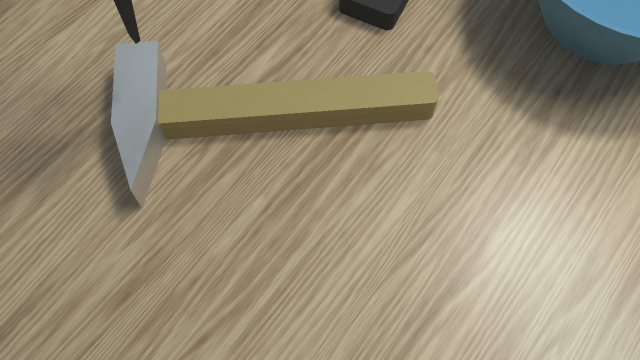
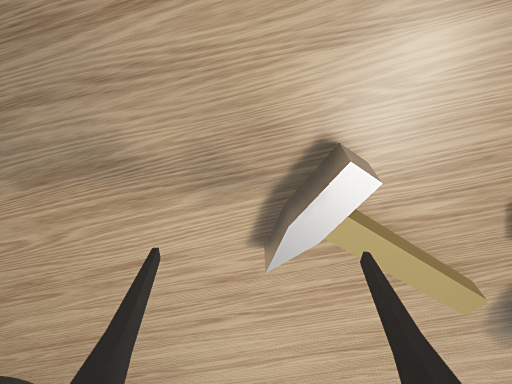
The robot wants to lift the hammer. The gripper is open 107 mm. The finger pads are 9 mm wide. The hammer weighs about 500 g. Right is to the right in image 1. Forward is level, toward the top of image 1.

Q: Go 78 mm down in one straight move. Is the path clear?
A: No.
